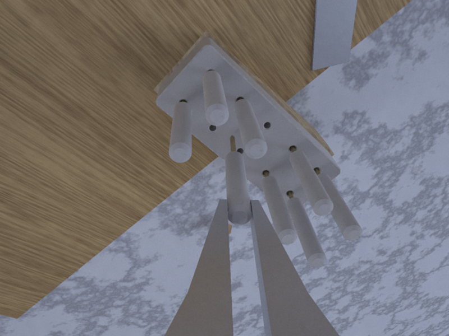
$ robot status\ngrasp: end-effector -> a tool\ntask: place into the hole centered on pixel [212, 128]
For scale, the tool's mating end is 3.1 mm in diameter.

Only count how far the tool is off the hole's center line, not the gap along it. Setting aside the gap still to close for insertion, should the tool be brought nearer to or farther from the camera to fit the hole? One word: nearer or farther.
nearer
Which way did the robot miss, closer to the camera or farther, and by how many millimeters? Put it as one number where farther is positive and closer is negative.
+6.6 mm
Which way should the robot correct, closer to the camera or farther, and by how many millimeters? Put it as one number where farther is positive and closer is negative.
-6.6 mm
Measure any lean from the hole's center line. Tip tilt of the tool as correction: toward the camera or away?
As correction, the tip should be tilted 3° toward the camera.
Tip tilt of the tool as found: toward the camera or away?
As found, the tip is tilted 3° away from the camera.
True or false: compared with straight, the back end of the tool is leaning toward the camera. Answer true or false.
true
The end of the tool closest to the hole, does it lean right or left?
It leans right.
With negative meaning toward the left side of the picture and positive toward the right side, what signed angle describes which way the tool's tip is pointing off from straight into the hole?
+3°
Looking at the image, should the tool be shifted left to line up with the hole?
Yes
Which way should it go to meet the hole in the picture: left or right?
Left
